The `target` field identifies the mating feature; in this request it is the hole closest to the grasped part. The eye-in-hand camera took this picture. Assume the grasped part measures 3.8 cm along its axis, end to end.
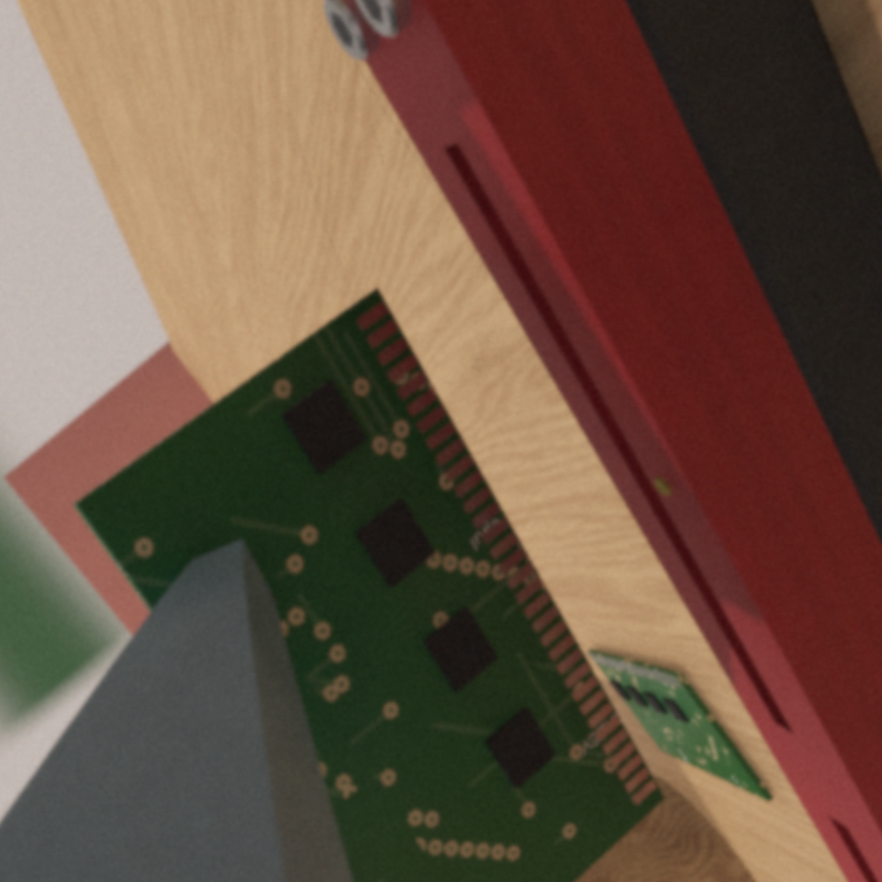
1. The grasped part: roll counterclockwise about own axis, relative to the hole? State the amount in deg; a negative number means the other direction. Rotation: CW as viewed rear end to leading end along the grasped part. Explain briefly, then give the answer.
Across its leading end, its midline runs from (381, 300) to (657, 788)
Matched to the hole, that would run from (393, 295) to (643, 783)
So it's rolled about 4° counterclockwise
Answer: 4

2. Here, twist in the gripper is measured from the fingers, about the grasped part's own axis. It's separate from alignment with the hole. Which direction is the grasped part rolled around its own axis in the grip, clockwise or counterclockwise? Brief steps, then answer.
Across its leading end, its midline runs from (381, 300) to (657, 788)
Square in the fingers, that would run from (422, 290) to (613, 770)
So it's rolled about 13° counterclockwise
Answer: counterclockwise

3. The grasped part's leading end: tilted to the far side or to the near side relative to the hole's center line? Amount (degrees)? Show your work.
If it were straight, the grasped part would be seen about 79° from end-on
It's seen about 63° from end-on
Its rear end leans 79 - 63 = 16° to the near side, so its leading end points to the far side
Answer: far side, 16°

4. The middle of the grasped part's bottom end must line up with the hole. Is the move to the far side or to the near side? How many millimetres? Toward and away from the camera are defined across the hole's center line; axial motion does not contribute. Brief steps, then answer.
Leading end at (532, 566), hole at (640, 477)
Gap along the axis ≈ 10.7 mm
Pushed straight in, it lands at (609, 506)
Its miss has a component of 42.6 px to the far side
Scale that way ≈ 2.91 px/mm
Offset = 42.6 / 2.91 = 14.6 mm
Answer: near side, 14.6 mm

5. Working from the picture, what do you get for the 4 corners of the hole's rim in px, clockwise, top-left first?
(443, 148), (457, 142), (794, 734), (775, 722)

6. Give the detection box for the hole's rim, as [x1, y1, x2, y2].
[443, 142, 794, 734]

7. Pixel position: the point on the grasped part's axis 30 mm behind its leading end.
(331, 732)

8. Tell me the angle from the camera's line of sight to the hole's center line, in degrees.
72°

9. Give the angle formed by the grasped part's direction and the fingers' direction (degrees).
58°

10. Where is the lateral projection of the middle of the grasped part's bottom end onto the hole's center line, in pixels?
(552, 546)

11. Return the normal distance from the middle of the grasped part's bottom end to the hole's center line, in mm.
14.7 mm
